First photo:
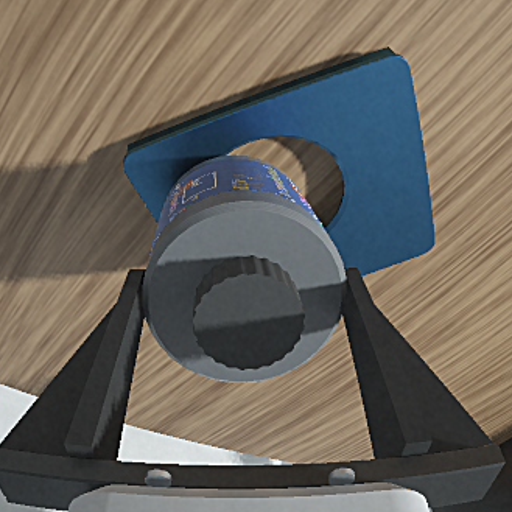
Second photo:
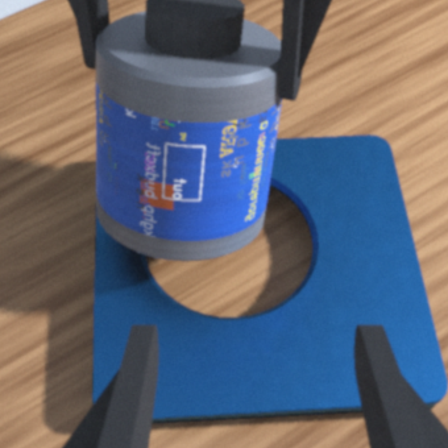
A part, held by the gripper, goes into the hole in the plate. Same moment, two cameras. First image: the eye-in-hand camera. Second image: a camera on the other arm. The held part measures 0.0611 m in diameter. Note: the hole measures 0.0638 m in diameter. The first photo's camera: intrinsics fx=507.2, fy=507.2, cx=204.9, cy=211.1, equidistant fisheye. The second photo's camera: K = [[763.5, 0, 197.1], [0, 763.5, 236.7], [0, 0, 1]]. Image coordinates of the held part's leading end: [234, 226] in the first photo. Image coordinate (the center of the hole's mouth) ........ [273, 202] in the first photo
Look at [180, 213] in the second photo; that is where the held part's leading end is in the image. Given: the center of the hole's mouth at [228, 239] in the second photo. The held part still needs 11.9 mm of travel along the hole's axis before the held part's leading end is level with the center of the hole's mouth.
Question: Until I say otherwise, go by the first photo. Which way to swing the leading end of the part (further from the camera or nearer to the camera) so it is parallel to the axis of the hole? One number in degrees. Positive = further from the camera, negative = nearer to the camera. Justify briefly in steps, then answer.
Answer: If it were straight, the part would be seen about 42° from end-on
It's seen about 20° from end-on
Its rear end leans 42 - 20 = 22° nearer to the camera, so its leading end points further from the camera
So: -22
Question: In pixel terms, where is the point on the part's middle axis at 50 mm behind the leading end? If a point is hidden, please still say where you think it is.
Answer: [242, 279]
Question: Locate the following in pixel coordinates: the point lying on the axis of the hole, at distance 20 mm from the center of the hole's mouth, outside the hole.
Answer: [281, 233]
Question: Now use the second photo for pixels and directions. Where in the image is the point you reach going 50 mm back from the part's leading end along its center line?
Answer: [189, 87]
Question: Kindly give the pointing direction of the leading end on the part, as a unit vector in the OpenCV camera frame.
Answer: [-0.07, 0.81, 0.58]
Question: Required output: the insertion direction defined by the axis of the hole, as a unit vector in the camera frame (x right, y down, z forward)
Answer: [0.00, 0.53, 0.85]
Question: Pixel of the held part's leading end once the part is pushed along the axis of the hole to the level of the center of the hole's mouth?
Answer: [181, 231]
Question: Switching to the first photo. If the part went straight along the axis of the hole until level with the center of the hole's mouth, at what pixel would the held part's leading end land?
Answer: [231, 208]
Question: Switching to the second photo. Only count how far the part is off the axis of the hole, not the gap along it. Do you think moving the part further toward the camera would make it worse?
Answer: No
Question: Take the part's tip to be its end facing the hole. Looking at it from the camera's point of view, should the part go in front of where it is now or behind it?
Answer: front
